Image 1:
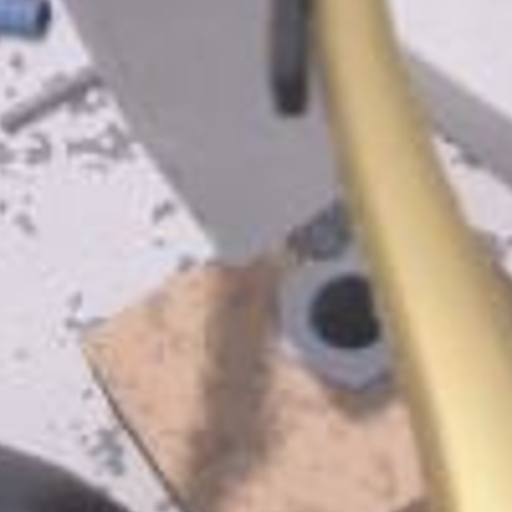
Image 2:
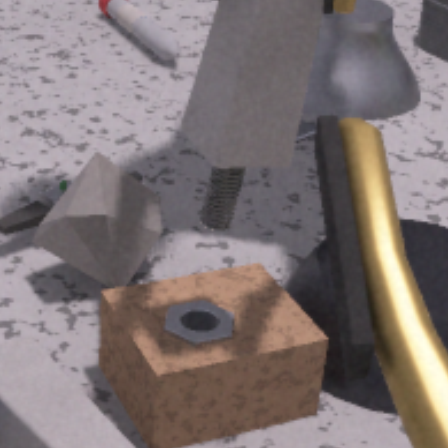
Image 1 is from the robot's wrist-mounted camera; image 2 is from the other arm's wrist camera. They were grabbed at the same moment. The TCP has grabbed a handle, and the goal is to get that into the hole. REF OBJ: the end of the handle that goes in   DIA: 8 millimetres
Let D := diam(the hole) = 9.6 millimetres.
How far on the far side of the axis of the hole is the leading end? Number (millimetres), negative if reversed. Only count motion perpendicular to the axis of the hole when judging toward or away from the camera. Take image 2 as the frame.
3.0
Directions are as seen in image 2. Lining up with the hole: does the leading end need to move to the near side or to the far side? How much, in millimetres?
near side, 3.0 mm
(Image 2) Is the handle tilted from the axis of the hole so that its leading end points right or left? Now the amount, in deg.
left, 9°
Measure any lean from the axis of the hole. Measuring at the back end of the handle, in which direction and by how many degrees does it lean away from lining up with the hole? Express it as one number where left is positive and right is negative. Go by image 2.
-9°
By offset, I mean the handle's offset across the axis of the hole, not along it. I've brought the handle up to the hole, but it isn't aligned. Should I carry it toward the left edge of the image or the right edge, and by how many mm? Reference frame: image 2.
The left edge, 1.7 mm
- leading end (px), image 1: [321, 230]
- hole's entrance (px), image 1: [351, 310]
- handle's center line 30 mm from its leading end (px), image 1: [240, 75]
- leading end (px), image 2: [214, 223]
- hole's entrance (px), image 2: [199, 319]
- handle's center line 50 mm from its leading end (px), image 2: [264, 30]
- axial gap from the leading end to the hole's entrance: 25.8 mm
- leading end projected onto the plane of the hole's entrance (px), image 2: [207, 313]
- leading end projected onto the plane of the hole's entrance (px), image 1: [339, 335]
